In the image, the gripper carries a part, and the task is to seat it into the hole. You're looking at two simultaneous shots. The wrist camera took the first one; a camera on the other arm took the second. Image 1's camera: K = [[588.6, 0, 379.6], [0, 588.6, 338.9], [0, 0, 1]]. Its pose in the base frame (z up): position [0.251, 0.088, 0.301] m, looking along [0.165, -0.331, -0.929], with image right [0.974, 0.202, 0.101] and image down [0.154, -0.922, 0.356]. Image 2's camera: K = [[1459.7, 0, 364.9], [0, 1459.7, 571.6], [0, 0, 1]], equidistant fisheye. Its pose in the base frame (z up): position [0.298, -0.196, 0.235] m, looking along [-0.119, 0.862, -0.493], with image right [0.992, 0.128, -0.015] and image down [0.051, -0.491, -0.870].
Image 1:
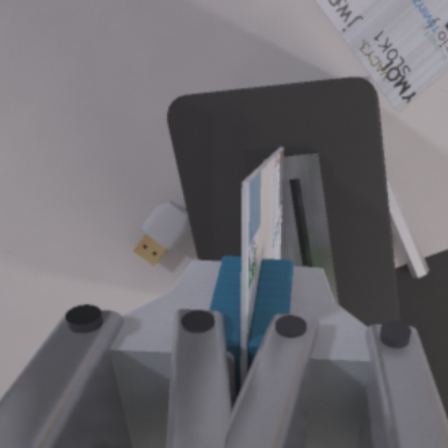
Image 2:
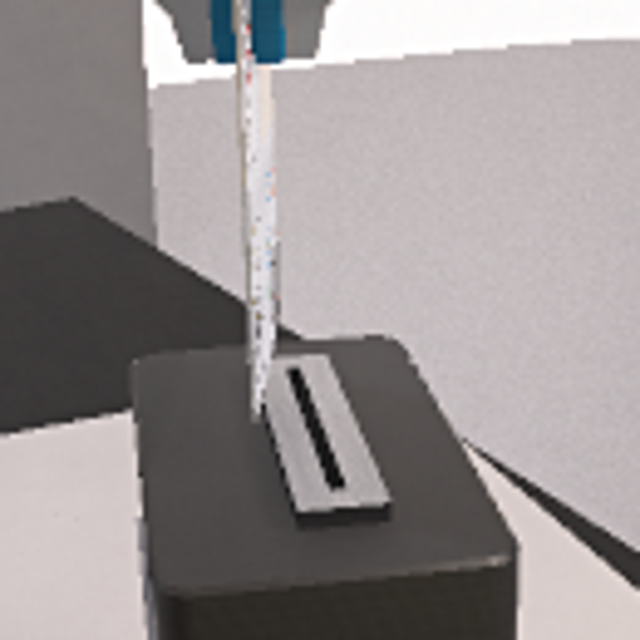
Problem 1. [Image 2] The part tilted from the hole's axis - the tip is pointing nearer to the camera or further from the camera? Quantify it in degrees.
0.0°
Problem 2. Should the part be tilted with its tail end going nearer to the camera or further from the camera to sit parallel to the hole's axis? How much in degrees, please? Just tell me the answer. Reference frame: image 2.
0.0°
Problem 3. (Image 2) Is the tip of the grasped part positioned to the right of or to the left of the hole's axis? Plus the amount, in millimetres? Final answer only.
left, 7.9 mm
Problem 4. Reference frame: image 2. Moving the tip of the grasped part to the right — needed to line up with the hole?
yes
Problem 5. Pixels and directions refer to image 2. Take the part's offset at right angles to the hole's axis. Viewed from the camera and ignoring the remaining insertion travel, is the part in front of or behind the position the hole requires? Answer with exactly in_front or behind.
behind
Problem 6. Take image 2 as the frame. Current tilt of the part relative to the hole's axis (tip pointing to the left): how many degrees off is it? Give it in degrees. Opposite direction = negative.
0.0
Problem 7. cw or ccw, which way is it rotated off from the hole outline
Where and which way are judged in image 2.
cw
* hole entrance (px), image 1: x=308, y=274
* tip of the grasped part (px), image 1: x=278, y=248
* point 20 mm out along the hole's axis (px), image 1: x=308, y=293
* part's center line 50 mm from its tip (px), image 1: x=264, y=302
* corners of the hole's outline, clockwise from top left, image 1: x=288, y=179, x=299, y=178, x=326, y=359, x=317, y=361
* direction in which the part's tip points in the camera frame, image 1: [-0.10, -0.36, 0.93]
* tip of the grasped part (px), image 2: x=267, y=362
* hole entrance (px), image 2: x=313, y=423
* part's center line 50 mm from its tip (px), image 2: x=256, y=95
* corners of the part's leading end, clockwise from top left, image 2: x=275, y=316, x=279, y=316, x=258, y=417, x=253, y=418
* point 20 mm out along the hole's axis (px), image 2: x=310, y=319
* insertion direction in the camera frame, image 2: [0.01, 0.87, 0.49]
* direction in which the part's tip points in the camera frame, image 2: [0.01, 0.87, 0.49]
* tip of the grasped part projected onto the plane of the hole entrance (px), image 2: x=269, y=404
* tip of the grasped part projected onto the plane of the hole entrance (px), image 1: x=280, y=242
